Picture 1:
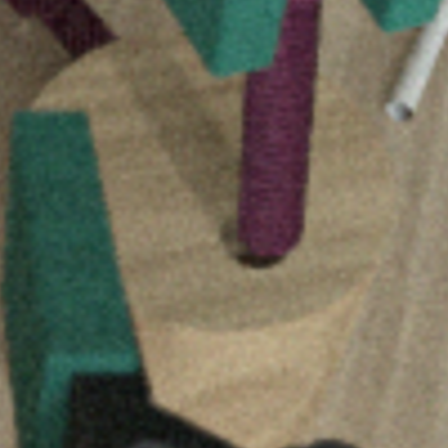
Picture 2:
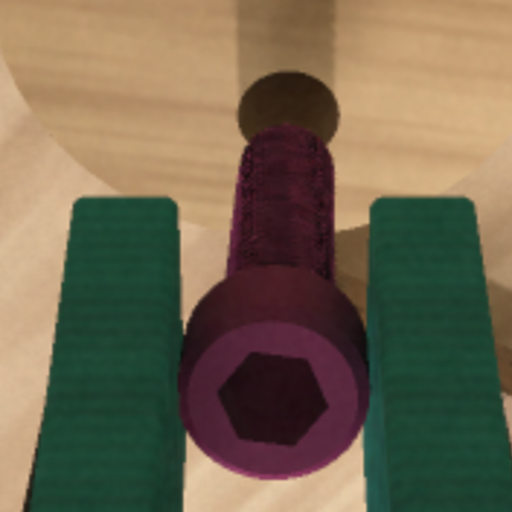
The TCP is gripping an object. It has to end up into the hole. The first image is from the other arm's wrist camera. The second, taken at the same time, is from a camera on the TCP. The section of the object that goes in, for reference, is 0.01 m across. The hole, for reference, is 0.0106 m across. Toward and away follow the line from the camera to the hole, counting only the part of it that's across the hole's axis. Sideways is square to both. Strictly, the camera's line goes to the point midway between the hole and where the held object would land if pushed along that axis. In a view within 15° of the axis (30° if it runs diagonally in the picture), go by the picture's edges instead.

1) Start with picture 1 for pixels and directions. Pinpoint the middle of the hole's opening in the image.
(255, 239)
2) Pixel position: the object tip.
(269, 233)
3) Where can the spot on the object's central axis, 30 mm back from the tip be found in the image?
(280, 65)
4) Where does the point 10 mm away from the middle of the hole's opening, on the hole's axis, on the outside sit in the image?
(267, 197)
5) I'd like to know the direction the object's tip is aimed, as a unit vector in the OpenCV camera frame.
[0.10, 0.74, 0.67]
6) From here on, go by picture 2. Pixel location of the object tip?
(286, 168)
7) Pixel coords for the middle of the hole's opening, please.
(288, 116)
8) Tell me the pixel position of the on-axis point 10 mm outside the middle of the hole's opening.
(289, 166)
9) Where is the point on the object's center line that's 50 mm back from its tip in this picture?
(274, 375)
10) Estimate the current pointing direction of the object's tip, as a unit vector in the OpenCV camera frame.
[0.00, -0.41, 0.91]
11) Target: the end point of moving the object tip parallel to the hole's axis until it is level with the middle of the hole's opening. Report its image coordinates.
(286, 141)
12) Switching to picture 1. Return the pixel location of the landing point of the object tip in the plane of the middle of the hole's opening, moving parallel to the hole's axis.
(263, 255)
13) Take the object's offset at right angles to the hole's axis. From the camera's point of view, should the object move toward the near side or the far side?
Toward the far side.
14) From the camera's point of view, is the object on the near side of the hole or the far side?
The near side.
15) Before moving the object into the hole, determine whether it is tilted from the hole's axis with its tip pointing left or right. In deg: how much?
Right, 9°
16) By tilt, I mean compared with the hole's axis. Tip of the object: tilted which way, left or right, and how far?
9° to the right
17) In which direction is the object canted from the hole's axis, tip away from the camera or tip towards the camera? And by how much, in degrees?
Towards, 8°
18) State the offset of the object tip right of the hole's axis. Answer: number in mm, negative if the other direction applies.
2
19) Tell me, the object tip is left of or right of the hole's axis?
Right
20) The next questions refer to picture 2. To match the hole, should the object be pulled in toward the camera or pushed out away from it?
Pulled in
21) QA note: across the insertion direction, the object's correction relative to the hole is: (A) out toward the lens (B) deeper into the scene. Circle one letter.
A
